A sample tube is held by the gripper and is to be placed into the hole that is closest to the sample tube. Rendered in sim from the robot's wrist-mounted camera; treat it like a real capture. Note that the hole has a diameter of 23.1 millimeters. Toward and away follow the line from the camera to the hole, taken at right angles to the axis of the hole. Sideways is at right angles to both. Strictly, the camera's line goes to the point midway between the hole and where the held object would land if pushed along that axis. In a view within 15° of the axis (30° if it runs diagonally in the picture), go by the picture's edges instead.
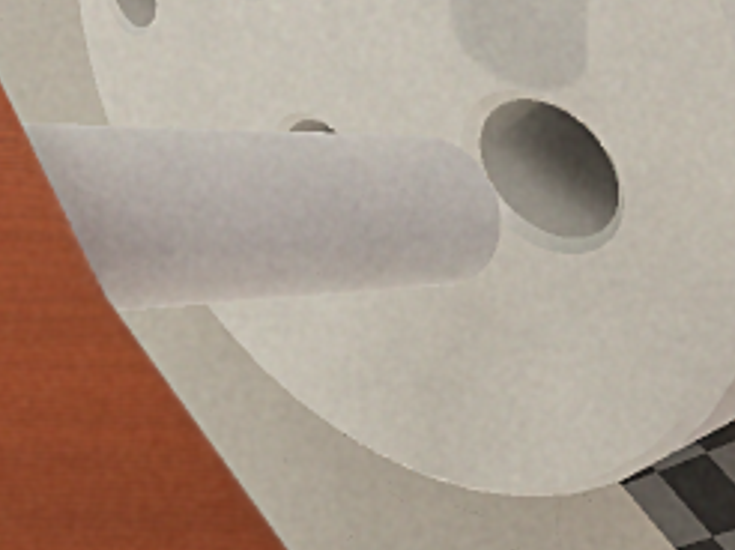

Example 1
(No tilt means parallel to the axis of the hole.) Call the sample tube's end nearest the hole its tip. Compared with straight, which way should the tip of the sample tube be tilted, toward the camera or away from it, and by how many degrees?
Toward the camera, 15°
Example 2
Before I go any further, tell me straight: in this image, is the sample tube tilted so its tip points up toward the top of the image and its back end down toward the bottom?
No
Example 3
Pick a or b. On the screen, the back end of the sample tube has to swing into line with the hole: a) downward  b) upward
a
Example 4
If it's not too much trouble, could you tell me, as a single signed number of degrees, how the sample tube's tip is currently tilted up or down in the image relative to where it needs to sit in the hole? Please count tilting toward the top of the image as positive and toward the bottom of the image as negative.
-11°
